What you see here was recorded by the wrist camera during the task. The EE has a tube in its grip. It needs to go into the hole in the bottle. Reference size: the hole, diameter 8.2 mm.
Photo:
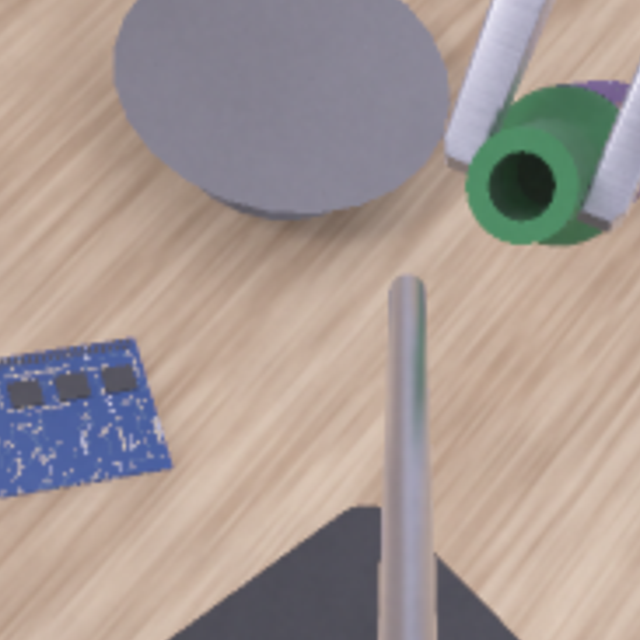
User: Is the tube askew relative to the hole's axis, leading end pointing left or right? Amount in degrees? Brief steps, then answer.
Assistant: Leading end at (407, 292)
50 mm back along its center line: (407, 422)
If it were straight, that would be at (323, 346)
The difference has a component of 81.2 px right
At about 9.76 px/mm, that's 81.2 / 9.76 = 8.3 mm
Its back end leans asin(8.3 / 50) = 10° that way, so its leading end points left
Final answer: left, 10°
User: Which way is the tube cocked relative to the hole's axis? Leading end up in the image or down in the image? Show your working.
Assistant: Leading end at (407, 292)
50 mm back along its center line: (407, 422)
If it were straight, that would be at (323, 346)
The difference has a component of 75.7 px down in the image
At about 10.0 px/mm, that's 75.7 / 10.0 = 7.6 mm
Its back end leans asin(7.6 / 50) = 9° that way, so its leading end points up in the image
Final answer: up
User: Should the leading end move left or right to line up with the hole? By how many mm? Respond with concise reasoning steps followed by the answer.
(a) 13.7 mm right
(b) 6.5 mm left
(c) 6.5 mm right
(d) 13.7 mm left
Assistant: Leading end at (407, 292), hole at (521, 186)
Gap along the axis ≈ 1.7 mm
Pushed straight in, it lands at (409, 290)
Its miss has a component of 110.8 px left
Scale that way ≈ 8.08 px/mm
Offset = 110.8 / 8.08 = 13.7 mm
Final answer: a
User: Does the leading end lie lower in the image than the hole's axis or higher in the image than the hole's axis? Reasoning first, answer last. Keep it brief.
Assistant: Leading end at (407, 292), hole at (521, 186)
Gap along the axis ≈ 1.7 mm
Pushed straight in, it lands at (409, 290)
Its miss has a component of 106.1 px down in the image
Scale that way ≈ 8.41 px/mm
Offset = 106.1 / 8.41 = 12.6 mm
Final answer: lower
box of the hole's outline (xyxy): [488, 151, 555, 221]
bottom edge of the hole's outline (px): (521, 221)
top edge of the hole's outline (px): (522, 151)
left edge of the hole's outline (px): (488, 186)
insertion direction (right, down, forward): [0.17, -0.33, 0.93]
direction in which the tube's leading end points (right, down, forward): [0.00, -0.48, 0.88]
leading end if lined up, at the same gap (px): (520, 187)
